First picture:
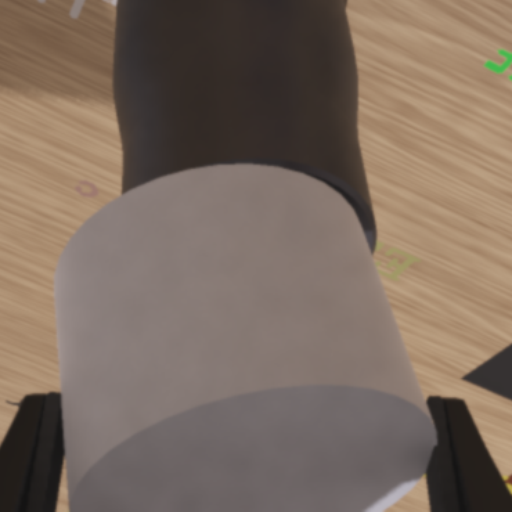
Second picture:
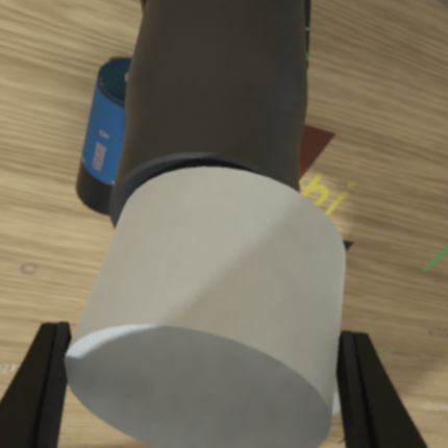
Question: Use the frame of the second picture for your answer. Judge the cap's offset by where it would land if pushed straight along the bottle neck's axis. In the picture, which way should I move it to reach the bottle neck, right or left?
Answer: left

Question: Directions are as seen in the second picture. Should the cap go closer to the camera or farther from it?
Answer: Closer

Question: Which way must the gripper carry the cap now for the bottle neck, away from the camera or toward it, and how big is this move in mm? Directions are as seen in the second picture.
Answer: Toward the camera, 1.3 mm.

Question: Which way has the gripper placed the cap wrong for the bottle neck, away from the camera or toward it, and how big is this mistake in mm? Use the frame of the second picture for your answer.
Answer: Away from the camera, 1.3 mm.

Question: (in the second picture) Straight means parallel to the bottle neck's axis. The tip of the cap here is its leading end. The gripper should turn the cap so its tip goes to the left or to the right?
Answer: So the tip goes to the left.
